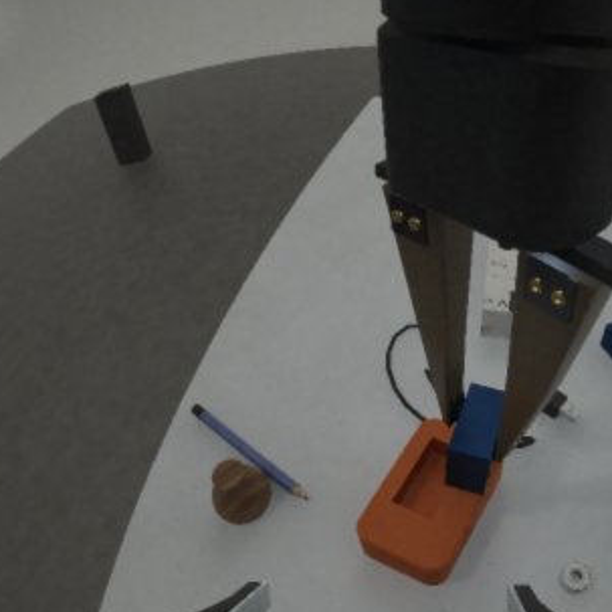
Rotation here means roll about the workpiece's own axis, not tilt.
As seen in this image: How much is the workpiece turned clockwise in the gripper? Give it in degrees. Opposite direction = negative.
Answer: -26

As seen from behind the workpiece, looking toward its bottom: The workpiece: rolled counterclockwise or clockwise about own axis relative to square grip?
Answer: Counterclockwise

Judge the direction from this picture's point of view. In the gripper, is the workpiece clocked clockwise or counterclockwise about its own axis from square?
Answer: Counterclockwise

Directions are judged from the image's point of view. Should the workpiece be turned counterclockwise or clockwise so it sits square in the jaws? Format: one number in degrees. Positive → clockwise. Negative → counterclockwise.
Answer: 26
